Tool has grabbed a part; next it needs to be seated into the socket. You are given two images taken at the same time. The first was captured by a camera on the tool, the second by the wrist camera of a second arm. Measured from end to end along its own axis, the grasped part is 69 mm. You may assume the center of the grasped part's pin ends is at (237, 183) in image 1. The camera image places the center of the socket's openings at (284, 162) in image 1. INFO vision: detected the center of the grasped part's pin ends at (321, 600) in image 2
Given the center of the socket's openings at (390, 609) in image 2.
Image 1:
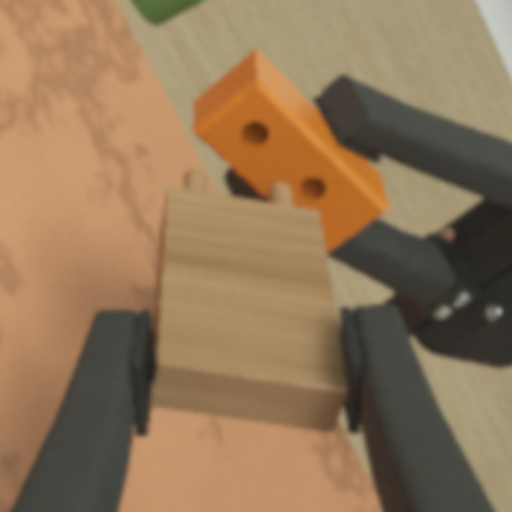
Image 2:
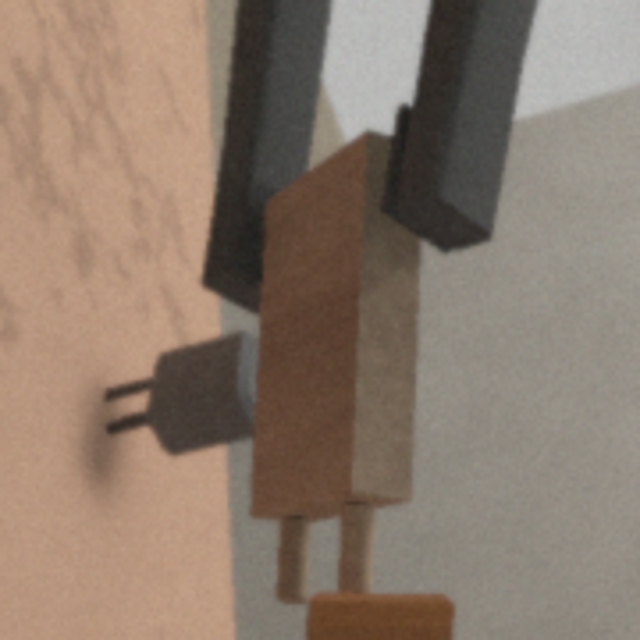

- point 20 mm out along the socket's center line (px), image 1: (288, 211)
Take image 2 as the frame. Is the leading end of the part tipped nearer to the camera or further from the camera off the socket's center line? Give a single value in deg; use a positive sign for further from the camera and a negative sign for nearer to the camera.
0.1
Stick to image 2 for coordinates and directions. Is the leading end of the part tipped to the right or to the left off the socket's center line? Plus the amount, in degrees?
1.0° left
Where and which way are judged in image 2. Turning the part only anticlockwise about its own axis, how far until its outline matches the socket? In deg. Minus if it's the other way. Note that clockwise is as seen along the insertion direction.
-35.2
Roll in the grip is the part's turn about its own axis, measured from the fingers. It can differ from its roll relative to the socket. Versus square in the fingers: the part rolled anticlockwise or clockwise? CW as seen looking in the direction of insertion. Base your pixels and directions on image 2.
clockwise
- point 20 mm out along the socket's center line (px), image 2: (392, 478)
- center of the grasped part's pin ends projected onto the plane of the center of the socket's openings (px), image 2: (321, 609)
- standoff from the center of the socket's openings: 1.5 mm
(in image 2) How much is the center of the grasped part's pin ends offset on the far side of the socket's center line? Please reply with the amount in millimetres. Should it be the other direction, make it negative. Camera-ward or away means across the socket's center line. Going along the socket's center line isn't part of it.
4.3
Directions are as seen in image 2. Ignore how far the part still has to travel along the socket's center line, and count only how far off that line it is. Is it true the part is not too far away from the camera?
No
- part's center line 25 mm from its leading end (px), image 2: (328, 442)
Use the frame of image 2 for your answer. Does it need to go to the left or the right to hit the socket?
right
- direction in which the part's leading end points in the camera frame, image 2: [-0.05, 0.99, -0.11]
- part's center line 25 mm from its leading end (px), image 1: (240, 247)
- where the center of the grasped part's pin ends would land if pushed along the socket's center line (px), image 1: (237, 180)
